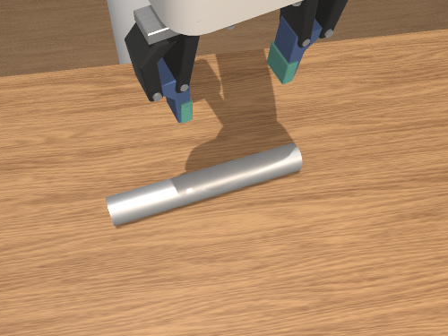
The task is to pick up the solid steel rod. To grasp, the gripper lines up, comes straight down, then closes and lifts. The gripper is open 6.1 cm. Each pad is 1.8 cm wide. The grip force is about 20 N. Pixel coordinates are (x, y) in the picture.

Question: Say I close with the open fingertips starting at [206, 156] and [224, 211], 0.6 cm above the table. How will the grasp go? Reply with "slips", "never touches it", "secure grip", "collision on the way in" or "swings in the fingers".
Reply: secure grip
